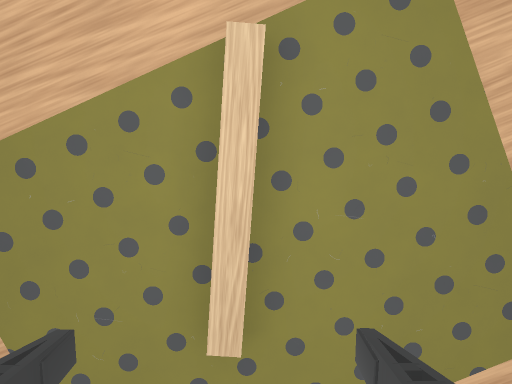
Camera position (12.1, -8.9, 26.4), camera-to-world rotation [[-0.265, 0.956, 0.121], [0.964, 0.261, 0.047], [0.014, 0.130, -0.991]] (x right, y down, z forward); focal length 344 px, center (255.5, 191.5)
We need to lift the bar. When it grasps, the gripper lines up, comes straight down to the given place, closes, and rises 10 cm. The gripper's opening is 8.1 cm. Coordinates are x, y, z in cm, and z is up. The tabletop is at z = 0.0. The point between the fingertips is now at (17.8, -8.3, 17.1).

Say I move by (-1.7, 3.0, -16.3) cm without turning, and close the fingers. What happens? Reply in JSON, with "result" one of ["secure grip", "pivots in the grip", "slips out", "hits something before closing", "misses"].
{"result": "hits something before closing"}

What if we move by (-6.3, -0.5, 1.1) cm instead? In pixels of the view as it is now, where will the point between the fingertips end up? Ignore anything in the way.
(258, 125)
